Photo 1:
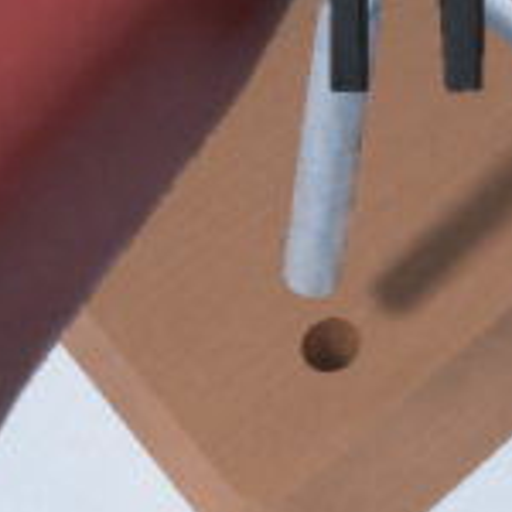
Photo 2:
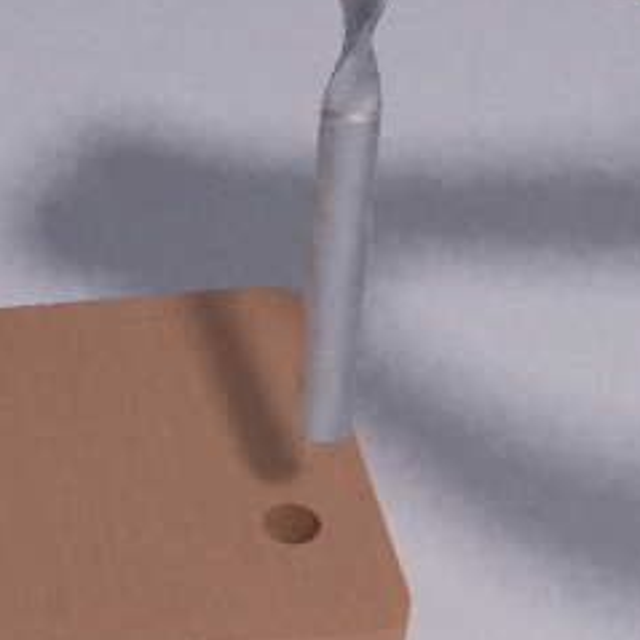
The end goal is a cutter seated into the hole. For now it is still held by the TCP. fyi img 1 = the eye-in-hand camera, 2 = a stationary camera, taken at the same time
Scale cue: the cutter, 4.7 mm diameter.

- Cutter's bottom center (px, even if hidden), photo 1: (311, 278)
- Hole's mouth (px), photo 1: (331, 344)
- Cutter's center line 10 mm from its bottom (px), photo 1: (325, 184)
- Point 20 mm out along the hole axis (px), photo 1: (296, 191)
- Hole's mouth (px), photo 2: (291, 524)
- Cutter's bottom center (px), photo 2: (321, 434)
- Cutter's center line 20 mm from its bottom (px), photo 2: (342, 209)
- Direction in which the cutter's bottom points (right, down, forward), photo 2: [0.01, 0.88, 0.47]
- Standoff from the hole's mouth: 11.4 mm
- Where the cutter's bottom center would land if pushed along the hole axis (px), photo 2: (308, 531)
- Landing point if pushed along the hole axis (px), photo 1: (330, 362)

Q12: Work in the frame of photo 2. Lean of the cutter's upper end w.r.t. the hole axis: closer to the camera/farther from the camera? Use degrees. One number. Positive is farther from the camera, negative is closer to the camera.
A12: 15.9

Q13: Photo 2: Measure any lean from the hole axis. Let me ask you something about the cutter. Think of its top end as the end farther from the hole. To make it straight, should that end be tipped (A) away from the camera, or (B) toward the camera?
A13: B

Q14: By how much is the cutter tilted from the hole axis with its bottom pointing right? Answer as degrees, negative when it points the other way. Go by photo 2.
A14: 1.6

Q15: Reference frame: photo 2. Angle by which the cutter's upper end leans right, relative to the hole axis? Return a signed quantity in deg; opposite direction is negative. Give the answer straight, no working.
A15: -1.6

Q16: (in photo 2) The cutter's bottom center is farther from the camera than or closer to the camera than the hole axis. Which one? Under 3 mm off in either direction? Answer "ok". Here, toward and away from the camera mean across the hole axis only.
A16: ok

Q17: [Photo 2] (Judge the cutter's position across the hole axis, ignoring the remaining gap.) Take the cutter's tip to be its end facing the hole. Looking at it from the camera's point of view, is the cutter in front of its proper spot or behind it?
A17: front

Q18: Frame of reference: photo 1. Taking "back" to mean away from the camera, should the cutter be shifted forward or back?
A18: back
